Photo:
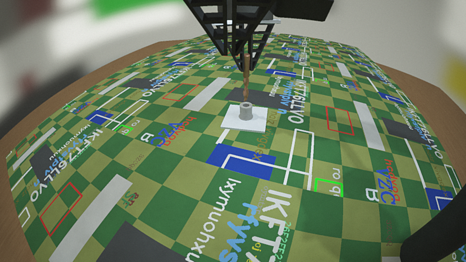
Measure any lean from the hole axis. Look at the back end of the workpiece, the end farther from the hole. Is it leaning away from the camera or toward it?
Toward it

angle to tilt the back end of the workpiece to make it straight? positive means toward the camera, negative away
-12.6°

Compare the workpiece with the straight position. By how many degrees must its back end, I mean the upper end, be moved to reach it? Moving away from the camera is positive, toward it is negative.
+12.6°
